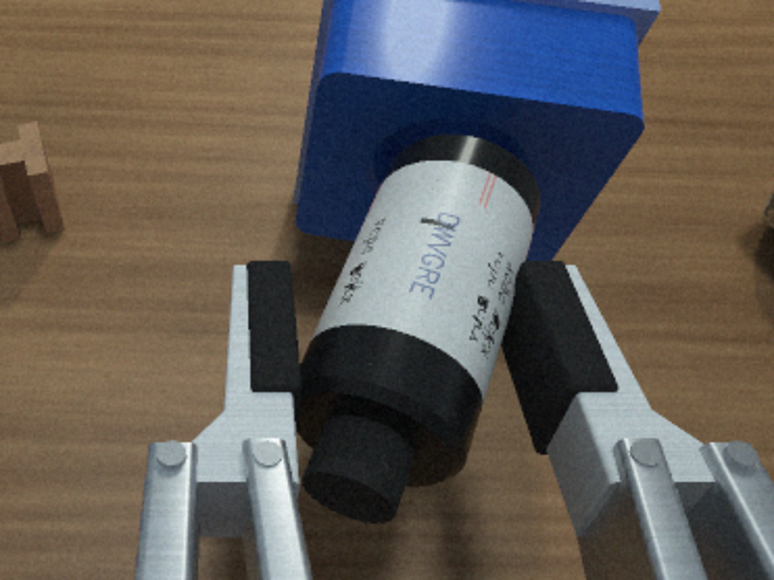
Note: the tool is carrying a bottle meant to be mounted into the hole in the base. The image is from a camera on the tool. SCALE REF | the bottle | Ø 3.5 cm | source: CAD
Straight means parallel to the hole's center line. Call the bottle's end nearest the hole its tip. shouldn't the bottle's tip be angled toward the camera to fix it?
yes
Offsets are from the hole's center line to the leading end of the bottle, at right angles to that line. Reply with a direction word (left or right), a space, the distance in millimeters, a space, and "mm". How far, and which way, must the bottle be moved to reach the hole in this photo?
left 4.2 mm
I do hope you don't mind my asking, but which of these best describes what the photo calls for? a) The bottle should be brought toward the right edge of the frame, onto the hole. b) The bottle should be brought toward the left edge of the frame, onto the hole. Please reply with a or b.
b
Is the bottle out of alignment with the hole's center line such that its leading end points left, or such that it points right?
right
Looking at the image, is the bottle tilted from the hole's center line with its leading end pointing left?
no
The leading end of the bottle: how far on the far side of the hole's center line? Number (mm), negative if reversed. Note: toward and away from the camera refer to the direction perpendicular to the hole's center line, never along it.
-12.0
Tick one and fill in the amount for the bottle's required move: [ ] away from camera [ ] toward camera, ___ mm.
Away from camera, 12.0 mm
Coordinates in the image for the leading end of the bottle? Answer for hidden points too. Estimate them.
[462, 189]
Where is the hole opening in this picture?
[445, 175]
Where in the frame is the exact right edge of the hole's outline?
[520, 175]
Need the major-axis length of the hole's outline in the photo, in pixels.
148 px
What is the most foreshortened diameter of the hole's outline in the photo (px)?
93 px
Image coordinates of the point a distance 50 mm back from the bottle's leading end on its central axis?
[399, 359]
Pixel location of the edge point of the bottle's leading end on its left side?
[396, 179]
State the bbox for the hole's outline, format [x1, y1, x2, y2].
[373, 125, 521, 217]
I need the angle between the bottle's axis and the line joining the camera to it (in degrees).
44°
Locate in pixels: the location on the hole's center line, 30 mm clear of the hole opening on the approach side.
[438, 274]
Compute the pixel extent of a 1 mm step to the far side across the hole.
2.6
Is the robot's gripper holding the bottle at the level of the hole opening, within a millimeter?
no
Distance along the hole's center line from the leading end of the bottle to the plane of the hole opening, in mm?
14.3 mm
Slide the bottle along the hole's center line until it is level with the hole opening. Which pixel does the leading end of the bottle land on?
[464, 142]
